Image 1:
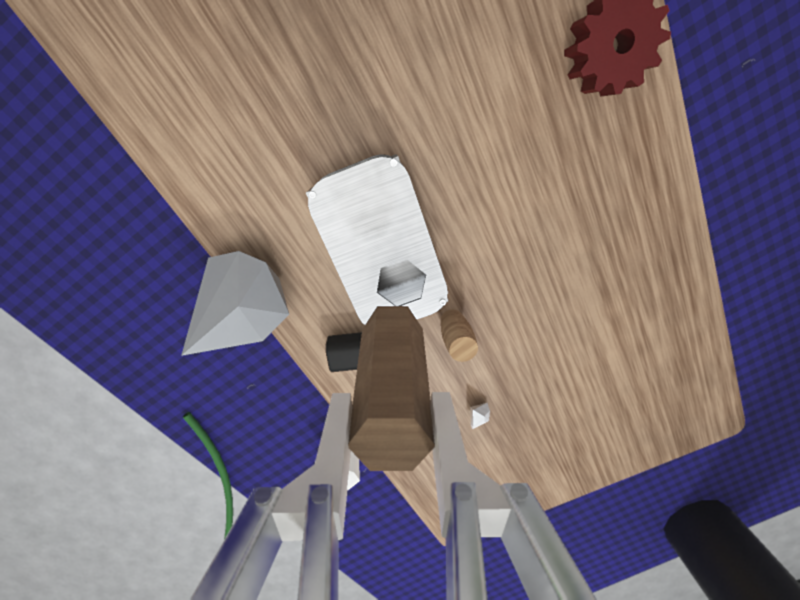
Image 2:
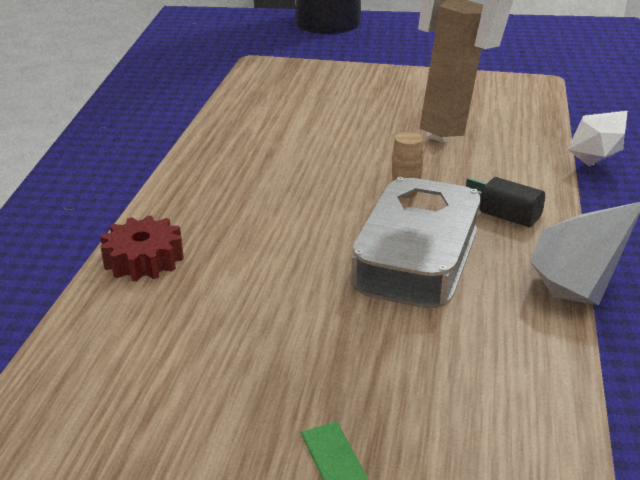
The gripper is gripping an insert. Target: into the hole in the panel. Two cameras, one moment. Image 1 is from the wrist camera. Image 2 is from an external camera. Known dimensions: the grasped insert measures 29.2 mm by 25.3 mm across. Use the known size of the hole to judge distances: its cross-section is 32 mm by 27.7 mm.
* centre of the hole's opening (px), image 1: (401, 283)
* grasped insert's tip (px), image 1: (392, 328)
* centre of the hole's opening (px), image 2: (422, 201)
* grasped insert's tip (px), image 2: (442, 127)
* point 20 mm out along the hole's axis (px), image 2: (424, 171)
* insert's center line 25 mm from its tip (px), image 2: (449, 85)
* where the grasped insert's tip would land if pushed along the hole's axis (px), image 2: (436, 202)
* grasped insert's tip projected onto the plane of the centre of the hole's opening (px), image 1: (389, 289)

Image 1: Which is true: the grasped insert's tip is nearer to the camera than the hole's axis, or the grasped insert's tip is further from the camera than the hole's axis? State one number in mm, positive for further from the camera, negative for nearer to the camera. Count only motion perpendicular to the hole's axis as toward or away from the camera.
2

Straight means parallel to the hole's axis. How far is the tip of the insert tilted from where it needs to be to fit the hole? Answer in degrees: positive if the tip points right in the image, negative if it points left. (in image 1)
+3.5°

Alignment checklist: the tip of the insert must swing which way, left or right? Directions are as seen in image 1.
left

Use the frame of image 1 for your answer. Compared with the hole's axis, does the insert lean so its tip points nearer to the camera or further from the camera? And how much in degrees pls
nearer, 5.1°

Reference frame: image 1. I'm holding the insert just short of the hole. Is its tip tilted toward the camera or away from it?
Toward the camera.

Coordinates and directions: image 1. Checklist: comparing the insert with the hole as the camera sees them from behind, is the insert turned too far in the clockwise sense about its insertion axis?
Yes

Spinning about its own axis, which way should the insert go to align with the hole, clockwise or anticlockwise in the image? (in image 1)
It should go anticlockwise.
